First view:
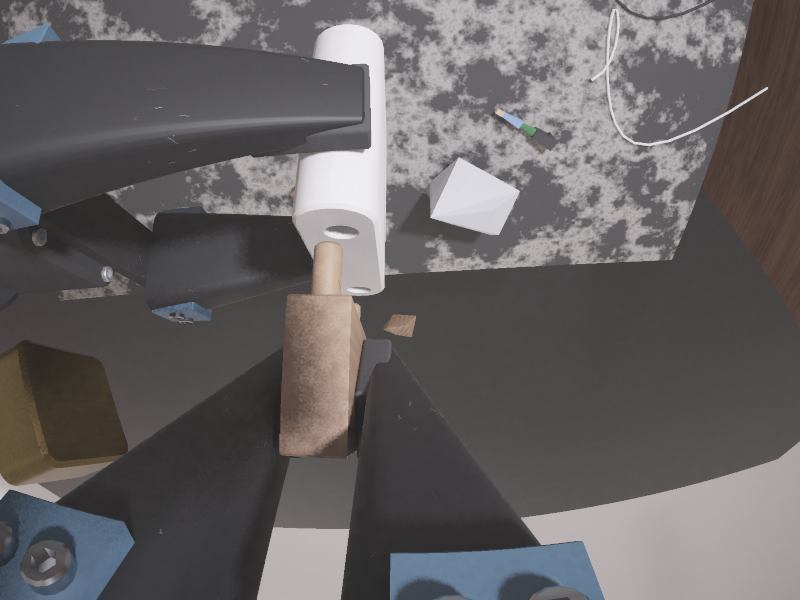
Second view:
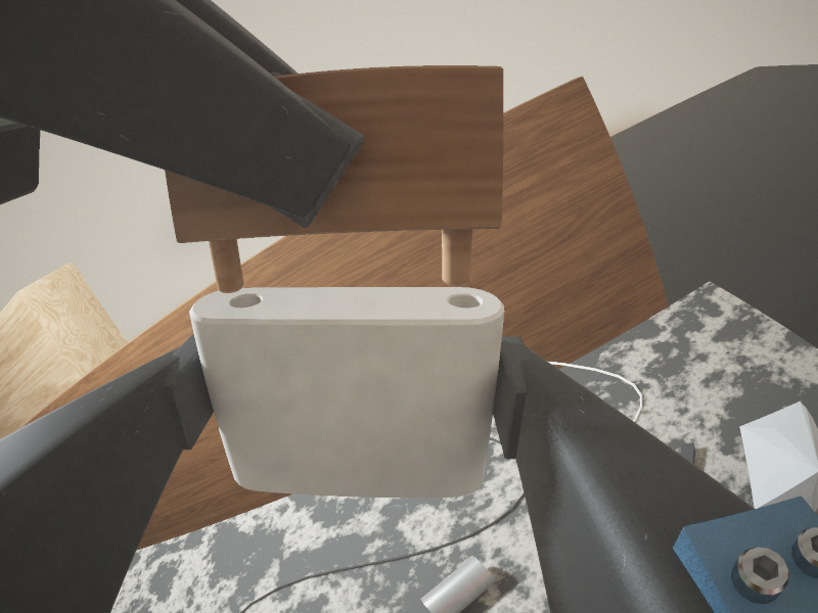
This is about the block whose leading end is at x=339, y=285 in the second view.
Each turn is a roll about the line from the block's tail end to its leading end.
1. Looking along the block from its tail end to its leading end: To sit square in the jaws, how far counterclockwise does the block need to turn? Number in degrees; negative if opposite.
0.0
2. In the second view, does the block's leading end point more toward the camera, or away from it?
away
